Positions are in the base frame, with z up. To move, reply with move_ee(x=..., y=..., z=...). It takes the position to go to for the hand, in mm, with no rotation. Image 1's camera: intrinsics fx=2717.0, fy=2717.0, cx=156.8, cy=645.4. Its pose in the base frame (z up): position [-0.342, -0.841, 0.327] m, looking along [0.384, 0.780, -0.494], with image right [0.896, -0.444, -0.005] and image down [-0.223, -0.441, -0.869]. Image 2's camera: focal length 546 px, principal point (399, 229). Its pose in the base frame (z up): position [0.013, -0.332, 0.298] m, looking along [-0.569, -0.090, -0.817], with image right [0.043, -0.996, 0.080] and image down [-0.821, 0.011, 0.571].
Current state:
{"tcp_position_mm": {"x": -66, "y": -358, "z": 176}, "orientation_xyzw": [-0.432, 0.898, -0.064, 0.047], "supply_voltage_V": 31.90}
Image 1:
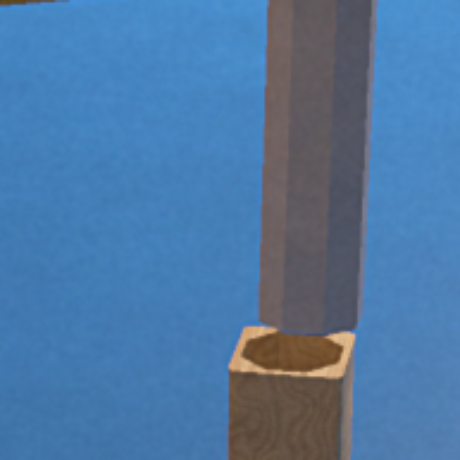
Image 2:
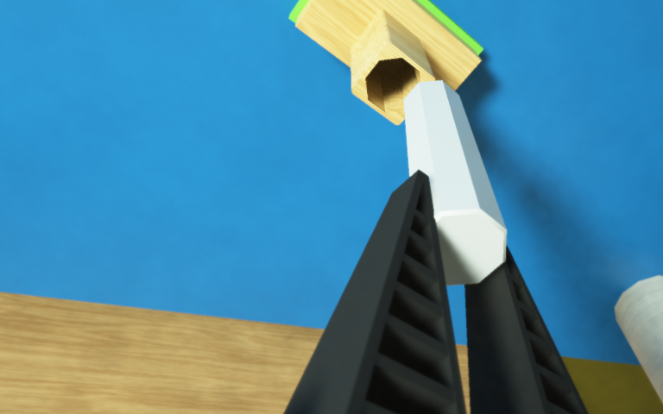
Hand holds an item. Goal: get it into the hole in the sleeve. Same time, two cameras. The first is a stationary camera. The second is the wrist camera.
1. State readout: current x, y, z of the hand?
{"x": -66, "y": -358, "z": 176}

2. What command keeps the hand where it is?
move_ee(x=-66, y=-358, z=176)

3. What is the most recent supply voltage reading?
31.90 V
